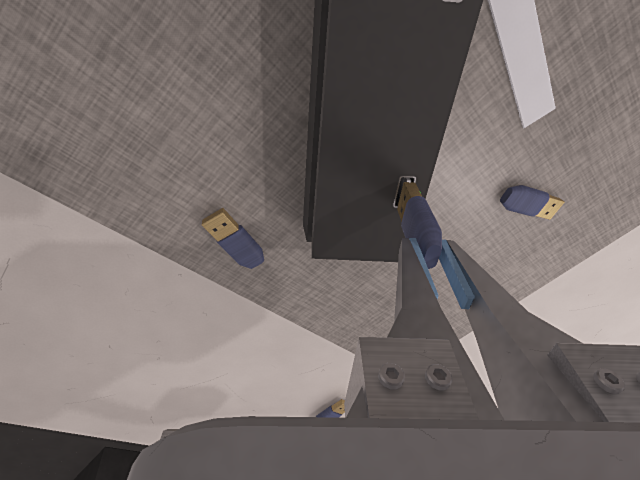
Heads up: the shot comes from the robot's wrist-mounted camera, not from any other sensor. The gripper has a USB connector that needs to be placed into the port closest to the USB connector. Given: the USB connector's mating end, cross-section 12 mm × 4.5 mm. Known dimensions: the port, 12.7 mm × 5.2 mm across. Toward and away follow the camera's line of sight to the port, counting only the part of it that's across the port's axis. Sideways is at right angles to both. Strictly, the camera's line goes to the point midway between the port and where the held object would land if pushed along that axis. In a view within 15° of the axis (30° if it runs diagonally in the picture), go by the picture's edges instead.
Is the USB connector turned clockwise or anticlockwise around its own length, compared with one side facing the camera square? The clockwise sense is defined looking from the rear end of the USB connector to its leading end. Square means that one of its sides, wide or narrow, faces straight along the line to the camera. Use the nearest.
clockwise

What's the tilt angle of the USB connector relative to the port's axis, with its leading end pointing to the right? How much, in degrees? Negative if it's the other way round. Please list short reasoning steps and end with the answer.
Leading end at x=406, y=196
30 mm back along its center line: x=426, y=245
If it were straight, that would be at x=426, y=245
The difference has a component of 0.0 px to the right
At about 3.38 px/mm, that's 0.0 / 3.38 = 0.0 mm
Its rear end leans asin(0.0 / 30) = 0° that way
Answer: 0

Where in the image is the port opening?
x=404, y=192

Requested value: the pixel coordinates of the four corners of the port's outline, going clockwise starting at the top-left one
x=401, y=177, x=415, y=177, x=407, y=207, x=394, y=206

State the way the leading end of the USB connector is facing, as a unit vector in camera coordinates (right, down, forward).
[-0.02, -0.60, 0.80]

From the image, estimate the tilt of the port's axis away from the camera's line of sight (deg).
32

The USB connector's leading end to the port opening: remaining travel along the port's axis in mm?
2.9 mm

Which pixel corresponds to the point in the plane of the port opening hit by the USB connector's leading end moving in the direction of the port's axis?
x=404, y=192

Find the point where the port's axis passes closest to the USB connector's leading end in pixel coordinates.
x=406, y=196

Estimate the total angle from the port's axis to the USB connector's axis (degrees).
0
